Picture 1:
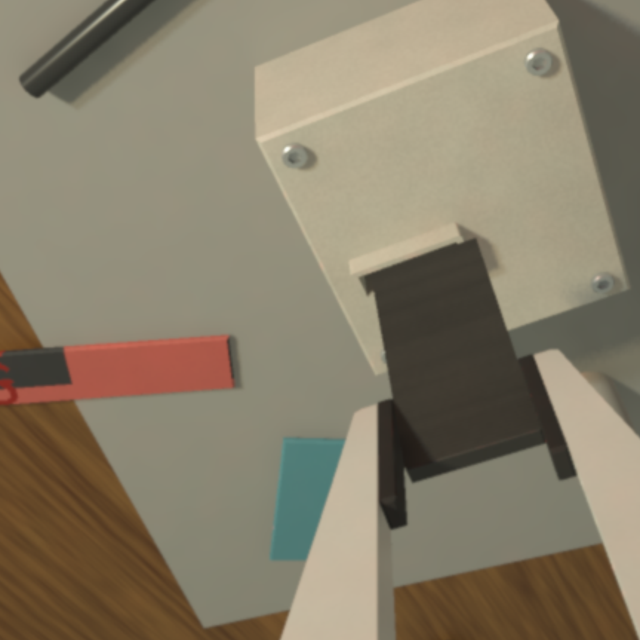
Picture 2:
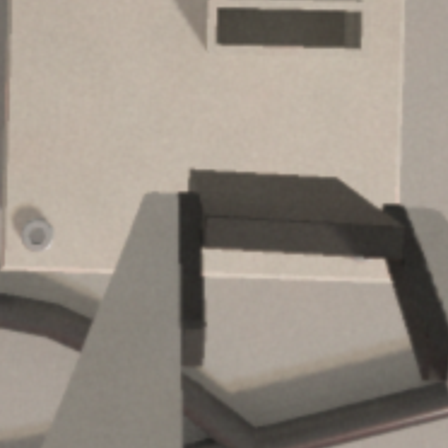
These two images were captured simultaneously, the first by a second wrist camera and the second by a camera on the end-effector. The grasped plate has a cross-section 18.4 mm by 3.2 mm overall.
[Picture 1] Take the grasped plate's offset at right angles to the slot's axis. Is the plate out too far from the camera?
No
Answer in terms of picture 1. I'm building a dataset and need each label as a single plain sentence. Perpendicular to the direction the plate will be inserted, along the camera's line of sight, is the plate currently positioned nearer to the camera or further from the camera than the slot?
It is positioned nearer to the camera.
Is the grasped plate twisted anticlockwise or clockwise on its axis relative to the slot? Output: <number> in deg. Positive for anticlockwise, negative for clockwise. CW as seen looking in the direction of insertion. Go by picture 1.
-2
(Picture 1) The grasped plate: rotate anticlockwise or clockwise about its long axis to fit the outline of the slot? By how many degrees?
anticlockwise, 2 degrees
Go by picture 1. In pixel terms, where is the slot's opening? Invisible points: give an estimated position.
(411, 269)
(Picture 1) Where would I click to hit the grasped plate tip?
(425, 261)
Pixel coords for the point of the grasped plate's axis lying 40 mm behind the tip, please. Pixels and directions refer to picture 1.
(471, 442)
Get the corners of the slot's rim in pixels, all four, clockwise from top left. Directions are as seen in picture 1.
(357, 277), (456, 241), (464, 262), (367, 297)
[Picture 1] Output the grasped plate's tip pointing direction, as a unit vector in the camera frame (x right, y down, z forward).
[-0.07, -0.59, 0.81]
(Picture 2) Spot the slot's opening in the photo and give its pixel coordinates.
(289, 27)
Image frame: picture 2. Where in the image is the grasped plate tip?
(262, 185)
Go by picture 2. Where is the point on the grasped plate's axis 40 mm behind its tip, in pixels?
(300, 233)
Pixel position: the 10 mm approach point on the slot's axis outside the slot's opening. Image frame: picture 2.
(297, 28)
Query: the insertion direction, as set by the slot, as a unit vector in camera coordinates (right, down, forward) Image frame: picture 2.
[0.03, 0.00, 1.00]
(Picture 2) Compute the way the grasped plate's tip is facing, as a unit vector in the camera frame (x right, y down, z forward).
[0.03, 0.01, 1.00]
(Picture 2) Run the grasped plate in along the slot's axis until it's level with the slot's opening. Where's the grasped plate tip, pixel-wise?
(246, 163)
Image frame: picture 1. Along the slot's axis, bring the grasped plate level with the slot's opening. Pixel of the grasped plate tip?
(405, 184)
